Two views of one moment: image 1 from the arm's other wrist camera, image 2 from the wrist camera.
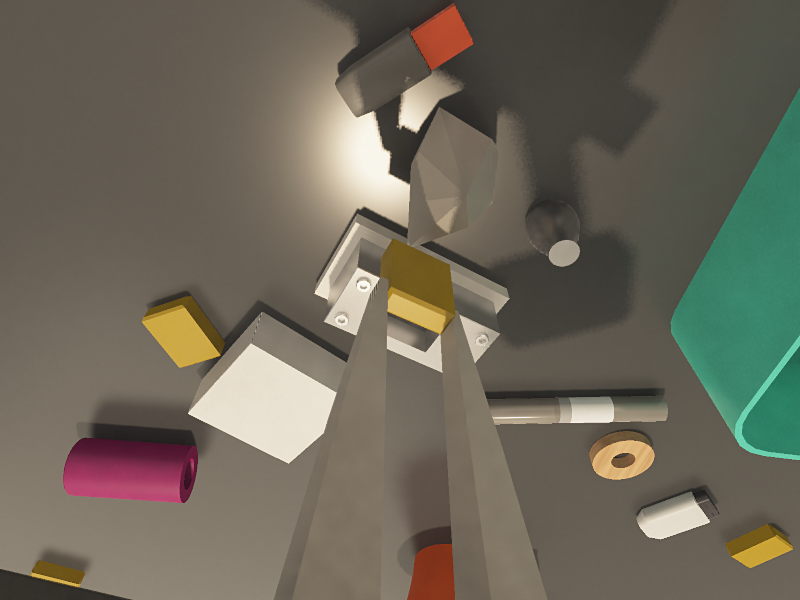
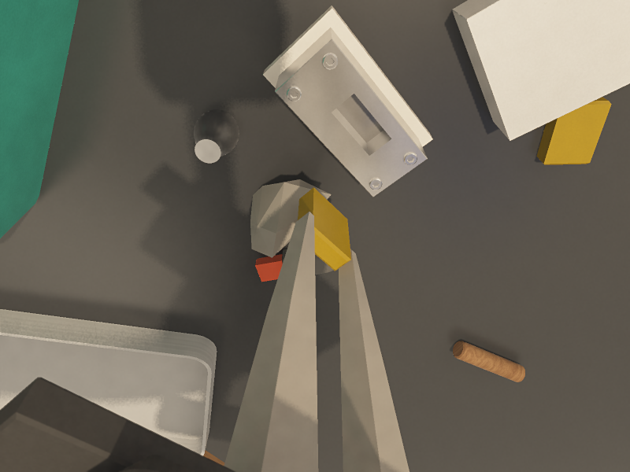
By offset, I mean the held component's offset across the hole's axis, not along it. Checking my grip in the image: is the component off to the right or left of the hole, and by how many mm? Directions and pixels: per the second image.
Left, 19.6 mm

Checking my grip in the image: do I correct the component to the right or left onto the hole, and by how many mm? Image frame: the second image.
Right, 19.6 mm

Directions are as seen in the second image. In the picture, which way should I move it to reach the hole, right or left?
right

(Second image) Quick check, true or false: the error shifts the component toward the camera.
False
